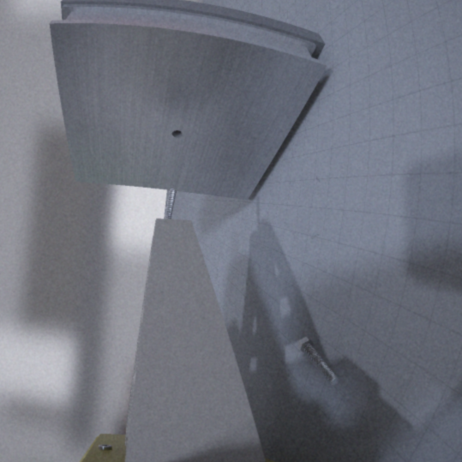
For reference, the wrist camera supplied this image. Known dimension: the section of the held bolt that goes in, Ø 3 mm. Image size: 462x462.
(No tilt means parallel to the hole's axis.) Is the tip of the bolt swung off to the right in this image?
Yes.
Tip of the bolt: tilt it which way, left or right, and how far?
8° to the left
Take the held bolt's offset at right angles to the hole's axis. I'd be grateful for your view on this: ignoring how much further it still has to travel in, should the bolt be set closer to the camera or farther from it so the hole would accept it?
closer
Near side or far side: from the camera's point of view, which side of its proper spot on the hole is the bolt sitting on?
Far side
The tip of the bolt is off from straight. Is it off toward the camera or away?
toward
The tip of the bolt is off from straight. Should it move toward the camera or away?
away
